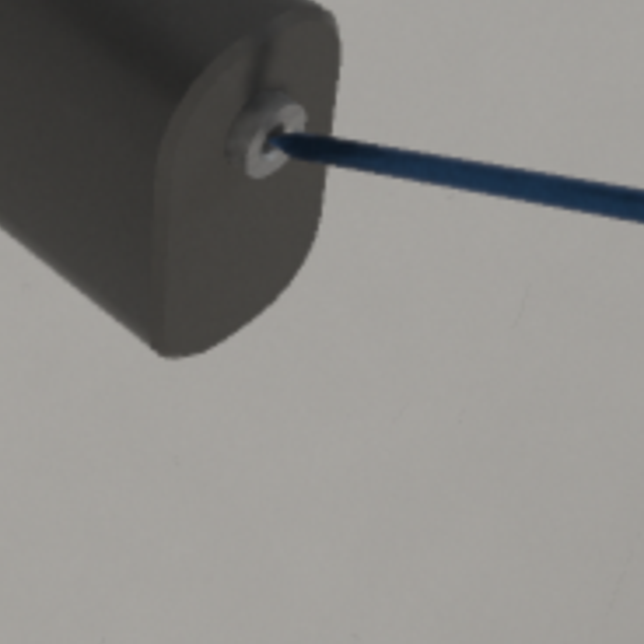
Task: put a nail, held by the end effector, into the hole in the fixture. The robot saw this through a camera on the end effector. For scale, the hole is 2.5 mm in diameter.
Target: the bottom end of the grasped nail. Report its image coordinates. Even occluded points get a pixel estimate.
(268, 140)
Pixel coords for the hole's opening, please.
(276, 141)
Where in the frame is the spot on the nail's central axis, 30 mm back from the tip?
(625, 203)
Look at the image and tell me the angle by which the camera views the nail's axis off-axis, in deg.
40.6 degrees
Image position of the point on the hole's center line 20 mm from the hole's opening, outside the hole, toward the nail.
(512, 305)
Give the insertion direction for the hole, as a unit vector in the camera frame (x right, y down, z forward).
[-0.65, -0.53, 0.55]
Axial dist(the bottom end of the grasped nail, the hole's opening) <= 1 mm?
Yes
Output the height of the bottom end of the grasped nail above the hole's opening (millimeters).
0.2 mm
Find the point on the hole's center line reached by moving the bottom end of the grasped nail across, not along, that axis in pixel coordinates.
(278, 143)
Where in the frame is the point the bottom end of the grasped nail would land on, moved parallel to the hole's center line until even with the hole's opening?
(266, 138)
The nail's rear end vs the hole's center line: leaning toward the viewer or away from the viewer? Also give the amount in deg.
Toward, 24.1 degrees
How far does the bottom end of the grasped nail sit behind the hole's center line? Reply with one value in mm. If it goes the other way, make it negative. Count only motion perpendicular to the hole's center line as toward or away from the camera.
-1.4
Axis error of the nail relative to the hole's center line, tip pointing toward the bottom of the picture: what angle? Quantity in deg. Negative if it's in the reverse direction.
15.8
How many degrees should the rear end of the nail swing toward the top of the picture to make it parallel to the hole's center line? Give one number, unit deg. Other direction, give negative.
-15.8
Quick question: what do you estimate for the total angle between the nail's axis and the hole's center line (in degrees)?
28.6 degrees
